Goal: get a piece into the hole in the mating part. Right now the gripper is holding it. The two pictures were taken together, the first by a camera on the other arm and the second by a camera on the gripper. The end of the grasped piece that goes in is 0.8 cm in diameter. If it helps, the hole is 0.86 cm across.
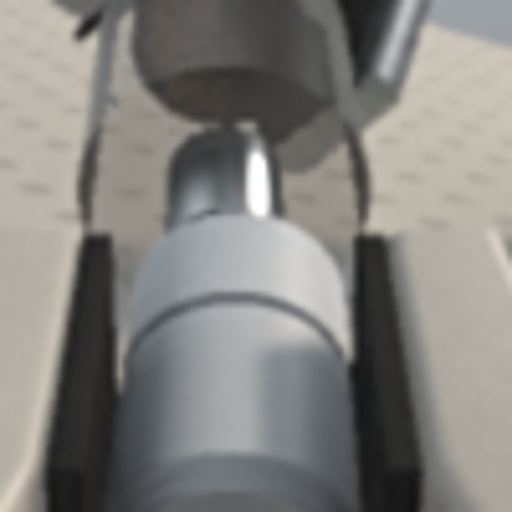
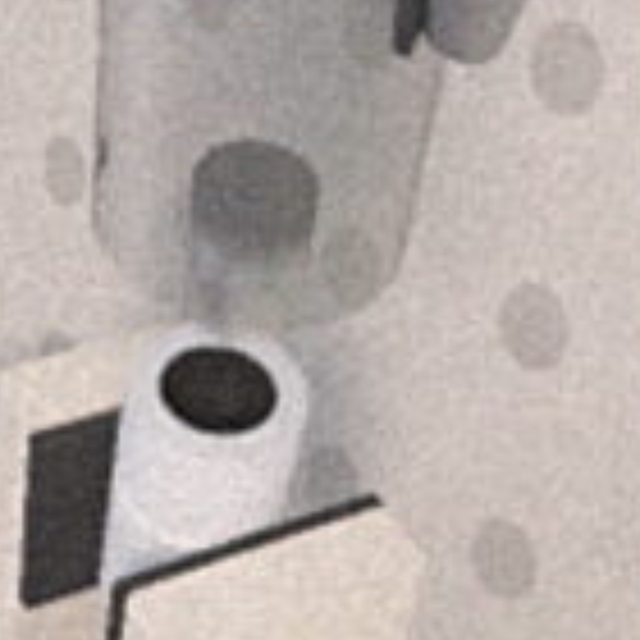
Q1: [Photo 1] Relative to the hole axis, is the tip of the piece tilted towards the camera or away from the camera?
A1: Away

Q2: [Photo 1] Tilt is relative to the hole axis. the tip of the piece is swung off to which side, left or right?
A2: right

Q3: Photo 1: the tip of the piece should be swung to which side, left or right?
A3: left

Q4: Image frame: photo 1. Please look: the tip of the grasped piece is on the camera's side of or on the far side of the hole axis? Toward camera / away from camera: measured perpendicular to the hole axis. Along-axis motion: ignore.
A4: Far side

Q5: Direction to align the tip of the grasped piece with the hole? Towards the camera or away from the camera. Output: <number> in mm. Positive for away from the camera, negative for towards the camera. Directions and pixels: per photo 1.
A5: -1
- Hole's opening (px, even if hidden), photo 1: [237, 303]
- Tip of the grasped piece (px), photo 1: [225, 258]
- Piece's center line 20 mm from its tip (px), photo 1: [222, 116]
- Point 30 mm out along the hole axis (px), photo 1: [243, 96]
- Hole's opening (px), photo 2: [218, 389]
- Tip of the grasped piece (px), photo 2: [240, 305]
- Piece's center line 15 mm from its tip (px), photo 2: [263, 130]
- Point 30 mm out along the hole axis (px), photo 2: [284, 42]
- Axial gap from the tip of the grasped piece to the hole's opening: 7 mm
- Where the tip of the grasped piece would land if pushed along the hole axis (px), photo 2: [226, 376]
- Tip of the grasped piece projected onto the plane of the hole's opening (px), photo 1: [223, 318]
